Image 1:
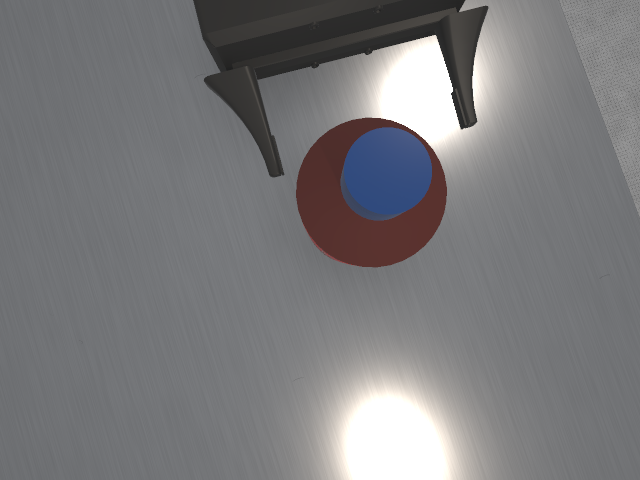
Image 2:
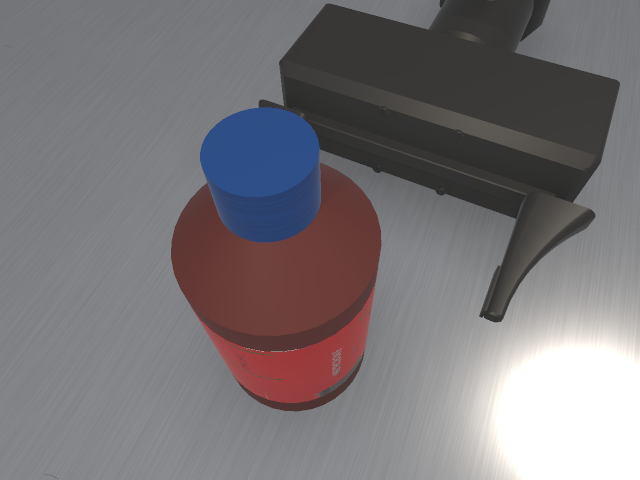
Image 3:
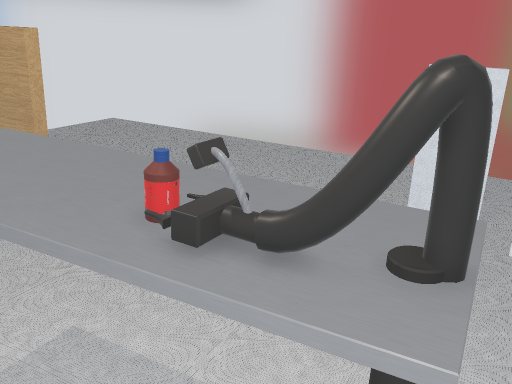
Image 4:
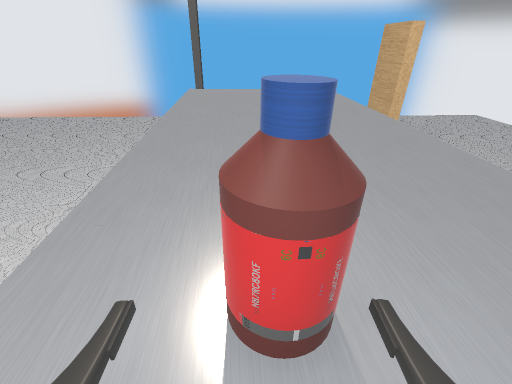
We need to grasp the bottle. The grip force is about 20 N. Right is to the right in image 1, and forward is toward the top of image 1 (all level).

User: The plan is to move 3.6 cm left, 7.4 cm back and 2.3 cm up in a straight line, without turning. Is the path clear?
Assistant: No.
